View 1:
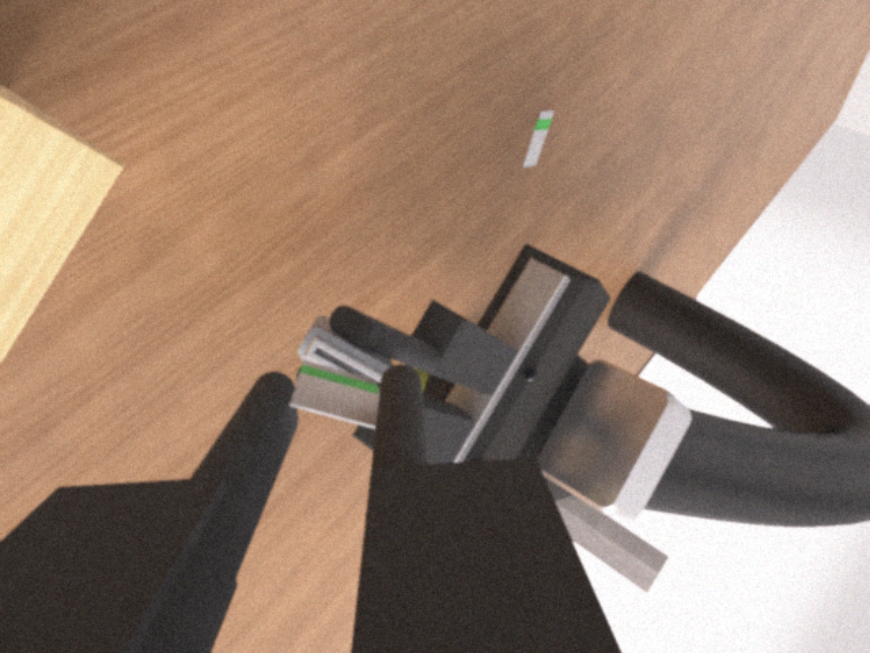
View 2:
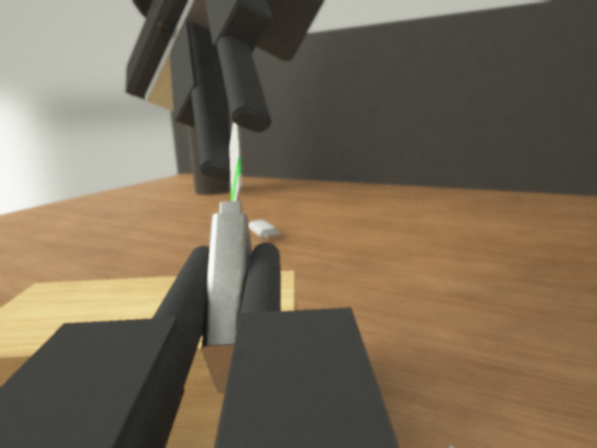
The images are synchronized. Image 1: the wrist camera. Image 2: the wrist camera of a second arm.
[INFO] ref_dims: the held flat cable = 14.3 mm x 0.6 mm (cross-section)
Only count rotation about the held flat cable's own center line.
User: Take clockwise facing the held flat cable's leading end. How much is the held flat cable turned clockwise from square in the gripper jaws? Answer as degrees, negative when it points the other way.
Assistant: -21

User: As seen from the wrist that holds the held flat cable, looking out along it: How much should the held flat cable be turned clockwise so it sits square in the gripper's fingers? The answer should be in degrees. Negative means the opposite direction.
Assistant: -21
